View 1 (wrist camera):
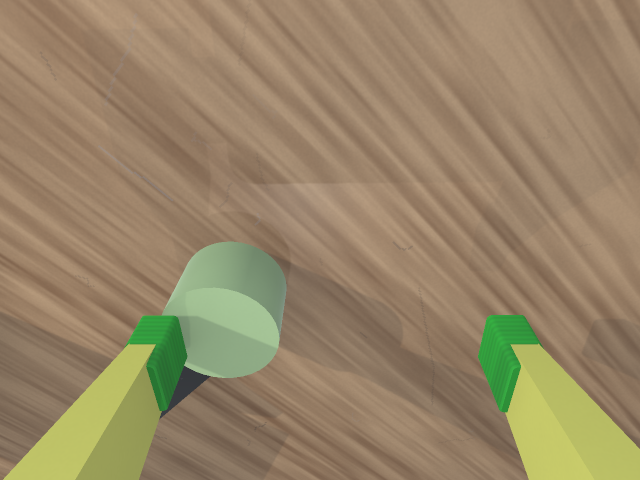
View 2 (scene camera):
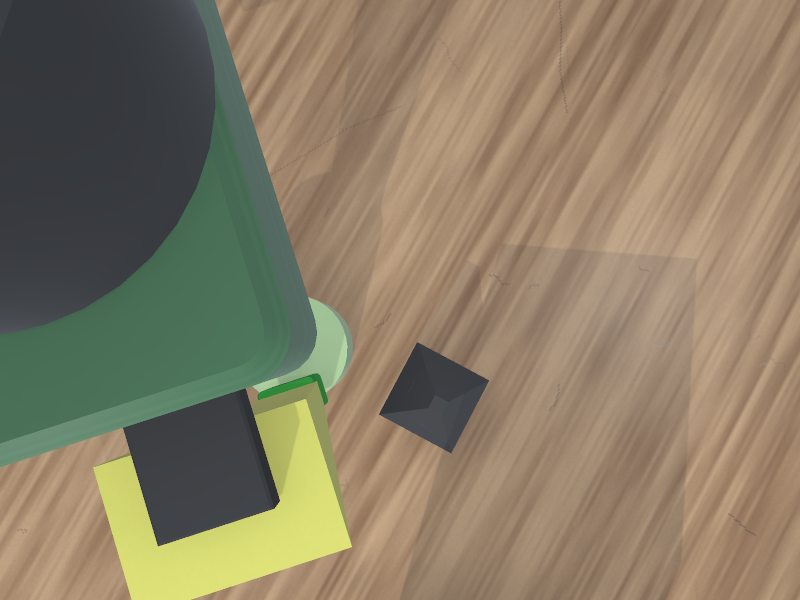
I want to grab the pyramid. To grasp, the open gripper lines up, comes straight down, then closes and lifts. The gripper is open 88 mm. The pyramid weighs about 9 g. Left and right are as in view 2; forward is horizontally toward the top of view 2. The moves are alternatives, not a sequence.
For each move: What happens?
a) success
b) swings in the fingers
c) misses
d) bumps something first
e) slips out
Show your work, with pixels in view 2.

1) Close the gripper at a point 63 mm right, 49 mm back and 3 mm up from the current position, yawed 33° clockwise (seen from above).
Open fingertips: [409, 535] and [478, 273]
Their height above the table: 31 mm
Way in: clear.
Between the pads: nothing. They close 5 mm short of it.
Answer: c

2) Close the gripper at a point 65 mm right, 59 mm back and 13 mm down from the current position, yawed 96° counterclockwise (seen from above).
Open fingertips: [332, 476] and [563, 375]
Their height above the table: 16 mm
Way in: clear.
The fingers overlap it by 11 mm from their tips.
They meet a corner or a slope.
That's too steep for friction to hold.
Answer: e
